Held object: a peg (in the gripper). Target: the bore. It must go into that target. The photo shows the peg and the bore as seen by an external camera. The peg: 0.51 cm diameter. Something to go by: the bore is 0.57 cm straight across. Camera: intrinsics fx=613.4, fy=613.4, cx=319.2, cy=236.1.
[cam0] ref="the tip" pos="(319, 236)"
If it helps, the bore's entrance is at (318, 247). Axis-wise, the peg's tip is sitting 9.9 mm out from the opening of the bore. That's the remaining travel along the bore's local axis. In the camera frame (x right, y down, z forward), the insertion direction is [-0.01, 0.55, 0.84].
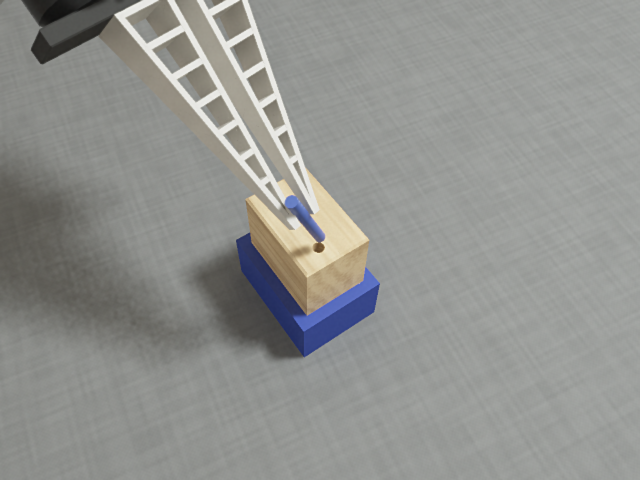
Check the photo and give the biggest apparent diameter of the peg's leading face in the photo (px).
12

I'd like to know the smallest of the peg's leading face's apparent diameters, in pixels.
11

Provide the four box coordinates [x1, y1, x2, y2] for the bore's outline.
[312, 242, 324, 252]

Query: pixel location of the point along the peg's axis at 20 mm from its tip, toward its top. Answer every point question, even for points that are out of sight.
(308, 223)

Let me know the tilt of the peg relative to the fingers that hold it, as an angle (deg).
52

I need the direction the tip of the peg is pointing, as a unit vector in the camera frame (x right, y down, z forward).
[0.22, 0.28, 0.93]

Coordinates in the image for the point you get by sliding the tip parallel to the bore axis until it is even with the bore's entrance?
(319, 248)

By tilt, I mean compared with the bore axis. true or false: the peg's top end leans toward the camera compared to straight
true

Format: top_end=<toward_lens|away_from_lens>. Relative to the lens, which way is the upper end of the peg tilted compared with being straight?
top_end=toward_lens

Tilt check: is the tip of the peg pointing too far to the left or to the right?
right

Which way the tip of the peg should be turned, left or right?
It should be turned to the left.

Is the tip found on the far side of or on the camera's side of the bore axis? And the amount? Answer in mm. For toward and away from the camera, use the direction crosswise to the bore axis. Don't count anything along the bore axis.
0.7 mm to the camera's side
